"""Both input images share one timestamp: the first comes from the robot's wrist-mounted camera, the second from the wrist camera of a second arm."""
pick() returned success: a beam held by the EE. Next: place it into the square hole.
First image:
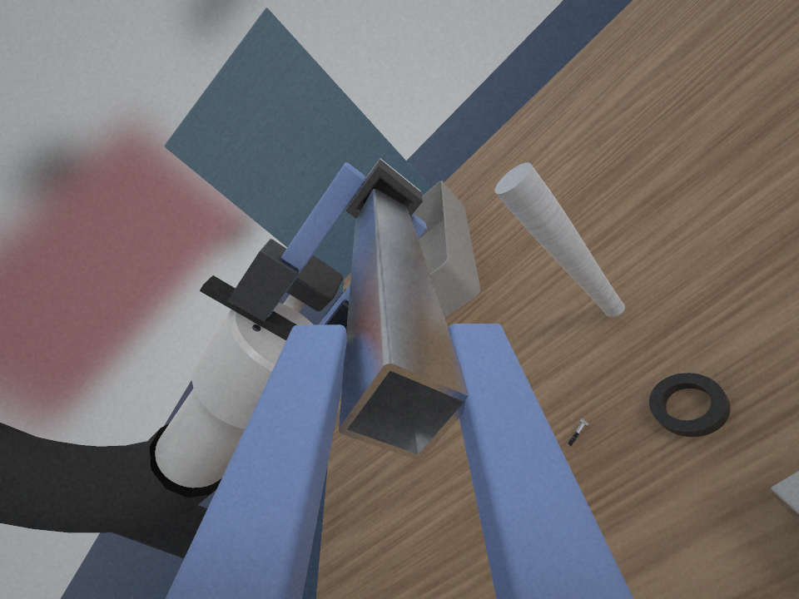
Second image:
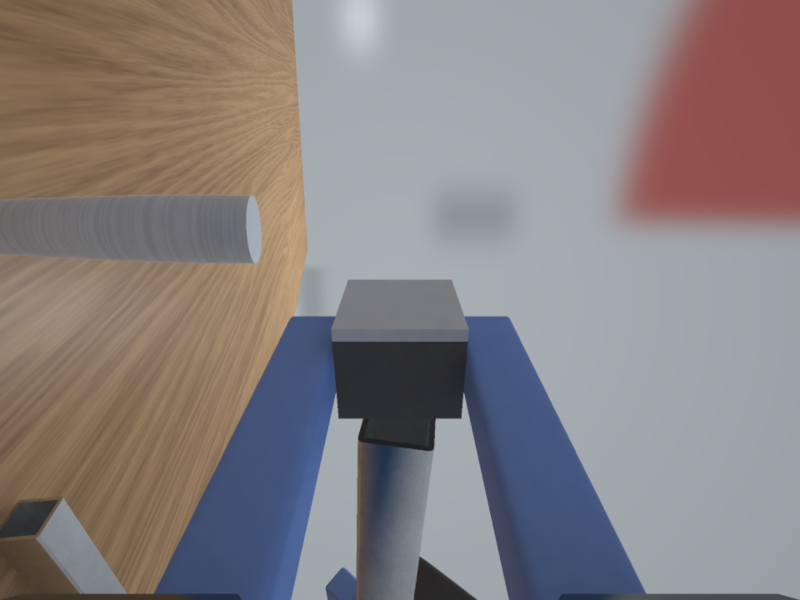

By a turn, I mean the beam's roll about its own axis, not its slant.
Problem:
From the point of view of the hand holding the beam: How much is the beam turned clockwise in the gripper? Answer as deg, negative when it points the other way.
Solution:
31
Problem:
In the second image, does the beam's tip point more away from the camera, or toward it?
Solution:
toward
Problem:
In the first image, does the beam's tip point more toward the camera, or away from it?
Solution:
away
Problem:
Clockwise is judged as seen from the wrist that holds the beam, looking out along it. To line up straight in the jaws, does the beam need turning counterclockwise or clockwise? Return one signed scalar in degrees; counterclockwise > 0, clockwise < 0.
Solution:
31
